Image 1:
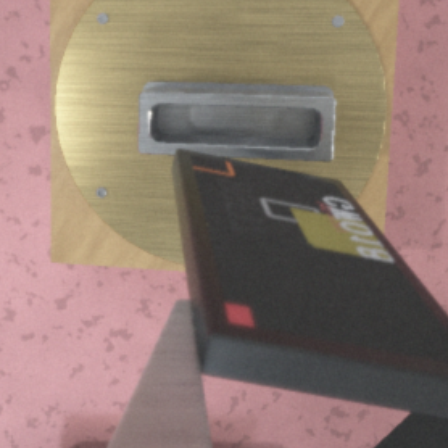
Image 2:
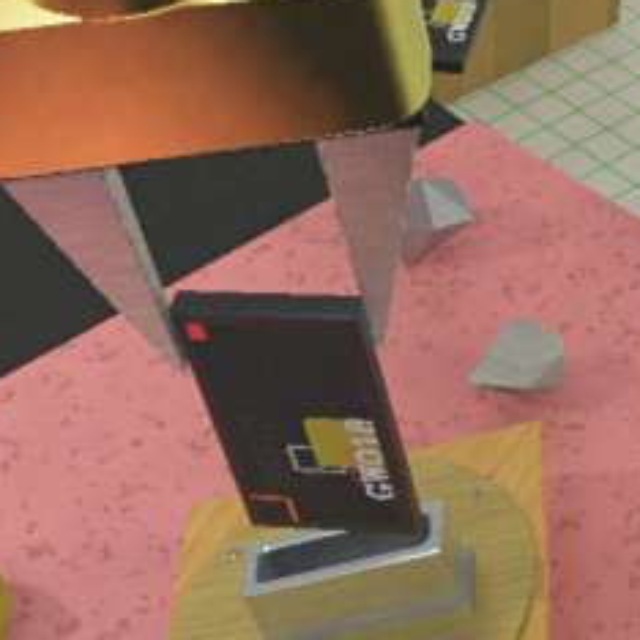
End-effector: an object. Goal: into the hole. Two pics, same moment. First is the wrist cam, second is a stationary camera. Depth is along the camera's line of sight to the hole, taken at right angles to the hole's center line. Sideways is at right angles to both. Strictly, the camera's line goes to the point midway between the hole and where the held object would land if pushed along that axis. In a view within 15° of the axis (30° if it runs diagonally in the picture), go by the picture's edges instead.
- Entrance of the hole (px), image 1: (234, 126)
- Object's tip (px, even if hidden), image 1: (256, 176)
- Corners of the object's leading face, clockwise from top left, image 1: (177, 149), (340, 181), (334, 202), (172, 170)
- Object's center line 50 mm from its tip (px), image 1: (291, 247)
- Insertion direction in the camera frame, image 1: [0.15, -0.13, 0.98]
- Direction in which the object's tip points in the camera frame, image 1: [0.00, -0.28, 0.96]
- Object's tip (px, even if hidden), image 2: (336, 519)
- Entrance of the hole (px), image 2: (342, 546)
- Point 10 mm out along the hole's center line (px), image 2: (331, 525)
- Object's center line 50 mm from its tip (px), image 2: (303, 419)
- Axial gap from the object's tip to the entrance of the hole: 24.0 mm
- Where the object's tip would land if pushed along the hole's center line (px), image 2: (363, 571)
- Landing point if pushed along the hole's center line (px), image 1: (255, 162)
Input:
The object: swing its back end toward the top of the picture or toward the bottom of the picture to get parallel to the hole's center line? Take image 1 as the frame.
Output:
Up
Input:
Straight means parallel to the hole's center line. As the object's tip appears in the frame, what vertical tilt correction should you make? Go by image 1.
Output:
Tip tilted down
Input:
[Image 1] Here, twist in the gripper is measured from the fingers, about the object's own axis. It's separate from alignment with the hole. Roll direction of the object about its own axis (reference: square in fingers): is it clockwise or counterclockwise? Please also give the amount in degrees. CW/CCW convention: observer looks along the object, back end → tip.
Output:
Clockwise, 12°
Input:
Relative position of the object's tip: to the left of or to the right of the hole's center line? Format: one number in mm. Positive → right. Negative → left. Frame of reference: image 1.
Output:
7.7
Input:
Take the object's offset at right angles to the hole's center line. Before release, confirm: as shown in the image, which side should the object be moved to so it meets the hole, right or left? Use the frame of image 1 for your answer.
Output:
Left
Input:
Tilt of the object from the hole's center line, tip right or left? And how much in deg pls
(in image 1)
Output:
Left, 9°
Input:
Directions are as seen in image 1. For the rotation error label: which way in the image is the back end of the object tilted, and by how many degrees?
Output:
Right, 9°
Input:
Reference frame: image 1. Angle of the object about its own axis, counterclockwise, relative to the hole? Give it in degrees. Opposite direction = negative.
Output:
-12
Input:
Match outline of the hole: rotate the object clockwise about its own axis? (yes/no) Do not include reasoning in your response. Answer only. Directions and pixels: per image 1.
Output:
No
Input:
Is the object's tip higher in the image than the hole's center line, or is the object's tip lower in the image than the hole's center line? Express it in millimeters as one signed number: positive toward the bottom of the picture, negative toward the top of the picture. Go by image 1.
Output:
12.3
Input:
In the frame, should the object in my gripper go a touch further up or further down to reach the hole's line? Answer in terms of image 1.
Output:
up
